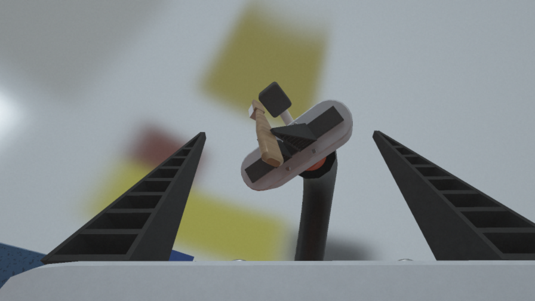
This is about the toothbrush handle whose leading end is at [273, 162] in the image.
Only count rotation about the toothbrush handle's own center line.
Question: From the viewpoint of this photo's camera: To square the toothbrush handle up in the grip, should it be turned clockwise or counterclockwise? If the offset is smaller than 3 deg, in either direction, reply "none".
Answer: Clockwise
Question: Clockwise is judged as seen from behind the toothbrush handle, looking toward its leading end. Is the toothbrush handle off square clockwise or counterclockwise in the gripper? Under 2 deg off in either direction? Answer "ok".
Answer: Clockwise
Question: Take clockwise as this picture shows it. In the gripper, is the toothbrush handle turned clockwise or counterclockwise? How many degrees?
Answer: 20.4 deg counterclockwise
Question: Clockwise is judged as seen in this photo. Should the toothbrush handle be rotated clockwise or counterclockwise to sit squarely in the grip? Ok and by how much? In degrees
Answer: 20.4 deg clockwise
